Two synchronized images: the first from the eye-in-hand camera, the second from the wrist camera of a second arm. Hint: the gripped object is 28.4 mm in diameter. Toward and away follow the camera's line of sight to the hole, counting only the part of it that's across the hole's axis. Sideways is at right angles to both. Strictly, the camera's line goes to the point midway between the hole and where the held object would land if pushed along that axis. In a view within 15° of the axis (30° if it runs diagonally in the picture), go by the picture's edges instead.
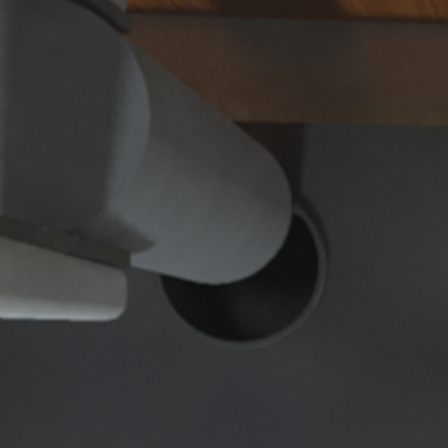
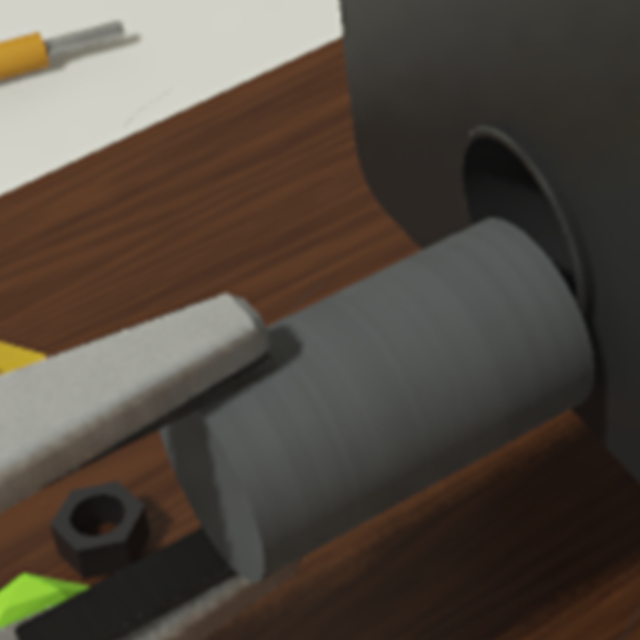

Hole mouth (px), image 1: [239, 264]
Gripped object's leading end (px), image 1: [214, 206]
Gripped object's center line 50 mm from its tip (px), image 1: [36, 120]
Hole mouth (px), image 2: [517, 235]
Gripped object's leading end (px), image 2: [529, 312]
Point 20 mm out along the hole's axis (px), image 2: [391, 289]
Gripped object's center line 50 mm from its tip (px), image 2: [217, 475]
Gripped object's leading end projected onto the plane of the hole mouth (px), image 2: [537, 308]
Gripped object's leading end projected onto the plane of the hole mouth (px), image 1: [217, 207]

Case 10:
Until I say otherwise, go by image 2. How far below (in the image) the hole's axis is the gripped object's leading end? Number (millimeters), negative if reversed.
+10.3

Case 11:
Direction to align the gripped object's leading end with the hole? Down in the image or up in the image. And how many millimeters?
Up, 10.3 mm

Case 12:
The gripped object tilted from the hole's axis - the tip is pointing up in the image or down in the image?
Up

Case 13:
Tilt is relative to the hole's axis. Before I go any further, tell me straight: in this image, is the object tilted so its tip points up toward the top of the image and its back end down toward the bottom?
Yes

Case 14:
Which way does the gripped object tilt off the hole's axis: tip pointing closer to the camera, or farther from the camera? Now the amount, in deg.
Farther, 3°

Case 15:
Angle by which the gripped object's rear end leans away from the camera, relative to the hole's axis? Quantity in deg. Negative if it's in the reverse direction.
-3

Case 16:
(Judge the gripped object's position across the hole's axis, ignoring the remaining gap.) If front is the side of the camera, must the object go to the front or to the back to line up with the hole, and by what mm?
To the front, 4.5 mm.

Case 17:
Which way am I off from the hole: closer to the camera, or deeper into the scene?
Deeper into the scene.
